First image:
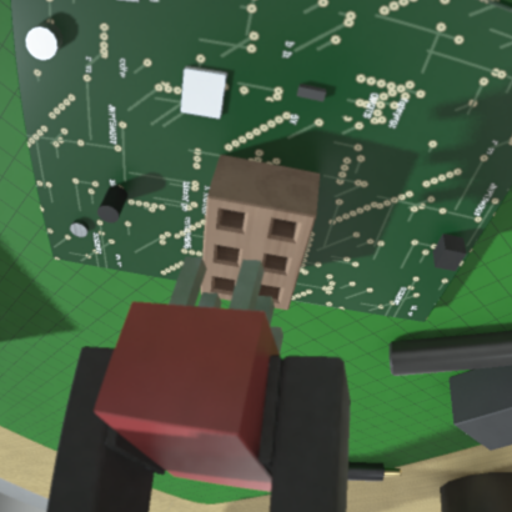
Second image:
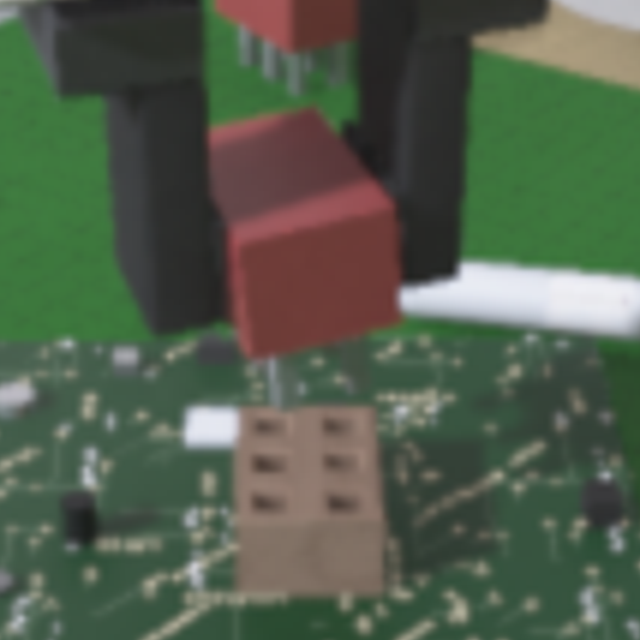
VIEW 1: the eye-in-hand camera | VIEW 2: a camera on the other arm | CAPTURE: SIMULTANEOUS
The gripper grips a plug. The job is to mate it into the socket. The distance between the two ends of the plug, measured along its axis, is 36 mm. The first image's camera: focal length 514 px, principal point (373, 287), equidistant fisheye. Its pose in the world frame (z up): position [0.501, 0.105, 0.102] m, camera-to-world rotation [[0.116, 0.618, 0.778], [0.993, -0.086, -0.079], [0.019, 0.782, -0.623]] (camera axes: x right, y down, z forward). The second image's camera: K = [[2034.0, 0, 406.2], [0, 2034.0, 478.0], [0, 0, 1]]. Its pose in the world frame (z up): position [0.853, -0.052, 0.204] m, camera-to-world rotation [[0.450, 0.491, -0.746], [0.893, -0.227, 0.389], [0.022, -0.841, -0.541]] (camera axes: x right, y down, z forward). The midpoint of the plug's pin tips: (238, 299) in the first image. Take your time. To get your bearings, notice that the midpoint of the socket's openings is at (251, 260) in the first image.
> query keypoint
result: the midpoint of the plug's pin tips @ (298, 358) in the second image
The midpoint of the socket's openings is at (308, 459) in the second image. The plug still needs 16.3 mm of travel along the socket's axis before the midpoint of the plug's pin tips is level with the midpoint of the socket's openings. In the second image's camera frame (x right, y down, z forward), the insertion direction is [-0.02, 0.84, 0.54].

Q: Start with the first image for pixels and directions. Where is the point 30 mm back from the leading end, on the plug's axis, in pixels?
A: (204, 432)
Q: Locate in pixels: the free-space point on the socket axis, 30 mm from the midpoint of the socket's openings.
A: (234, 369)
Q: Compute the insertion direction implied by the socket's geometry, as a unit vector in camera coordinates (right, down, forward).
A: [-0.02, -0.78, 0.62]
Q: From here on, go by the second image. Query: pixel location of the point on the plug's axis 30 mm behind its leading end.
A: (282, 201)
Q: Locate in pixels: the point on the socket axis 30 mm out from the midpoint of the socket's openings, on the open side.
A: (307, 302)
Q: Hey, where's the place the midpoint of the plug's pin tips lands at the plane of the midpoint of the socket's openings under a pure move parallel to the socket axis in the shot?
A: (299, 441)
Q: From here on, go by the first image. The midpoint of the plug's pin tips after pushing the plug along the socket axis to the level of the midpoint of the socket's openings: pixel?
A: (248, 243)
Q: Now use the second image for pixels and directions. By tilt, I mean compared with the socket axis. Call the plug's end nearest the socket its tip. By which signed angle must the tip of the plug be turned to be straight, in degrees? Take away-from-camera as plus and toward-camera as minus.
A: -4°
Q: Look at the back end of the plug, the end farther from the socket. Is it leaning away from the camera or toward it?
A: Toward it
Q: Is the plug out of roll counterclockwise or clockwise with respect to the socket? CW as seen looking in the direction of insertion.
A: Counterclockwise
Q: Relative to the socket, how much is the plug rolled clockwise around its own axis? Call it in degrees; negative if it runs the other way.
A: -18
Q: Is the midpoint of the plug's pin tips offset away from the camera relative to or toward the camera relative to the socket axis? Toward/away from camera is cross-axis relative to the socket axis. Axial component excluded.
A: Away
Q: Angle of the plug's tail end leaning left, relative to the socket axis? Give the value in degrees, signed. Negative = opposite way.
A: +5
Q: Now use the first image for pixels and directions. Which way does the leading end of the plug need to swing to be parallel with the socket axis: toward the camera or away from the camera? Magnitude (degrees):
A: Away, 4°
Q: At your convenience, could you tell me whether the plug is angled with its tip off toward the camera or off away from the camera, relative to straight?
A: Toward
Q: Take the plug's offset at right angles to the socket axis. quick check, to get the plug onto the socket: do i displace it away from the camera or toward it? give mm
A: away from the camera, 6 mm
